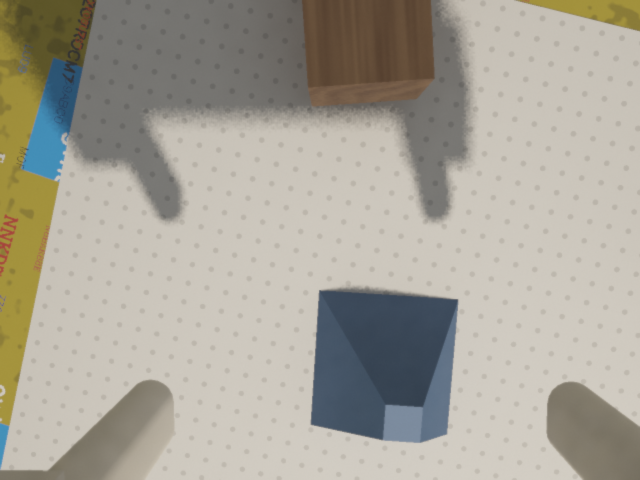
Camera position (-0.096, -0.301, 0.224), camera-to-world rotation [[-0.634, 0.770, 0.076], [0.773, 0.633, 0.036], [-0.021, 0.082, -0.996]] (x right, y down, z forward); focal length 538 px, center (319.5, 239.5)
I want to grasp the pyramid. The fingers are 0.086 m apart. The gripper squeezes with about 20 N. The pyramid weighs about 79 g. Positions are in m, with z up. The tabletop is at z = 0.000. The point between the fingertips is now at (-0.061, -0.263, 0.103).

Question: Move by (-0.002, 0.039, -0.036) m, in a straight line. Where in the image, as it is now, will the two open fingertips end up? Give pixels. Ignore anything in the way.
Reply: (314, 441) and (602, 443)

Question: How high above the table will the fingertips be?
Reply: 0.067 m

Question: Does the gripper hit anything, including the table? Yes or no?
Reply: No

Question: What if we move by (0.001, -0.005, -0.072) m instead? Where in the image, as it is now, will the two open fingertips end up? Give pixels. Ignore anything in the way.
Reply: (219, 326) and (455, 327)

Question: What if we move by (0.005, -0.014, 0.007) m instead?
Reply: (103, 404) and (495, 406)

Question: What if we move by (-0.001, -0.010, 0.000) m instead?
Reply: (143, 384) and (516, 386)

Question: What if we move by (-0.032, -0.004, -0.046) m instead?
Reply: (267, 271) and (544, 271)
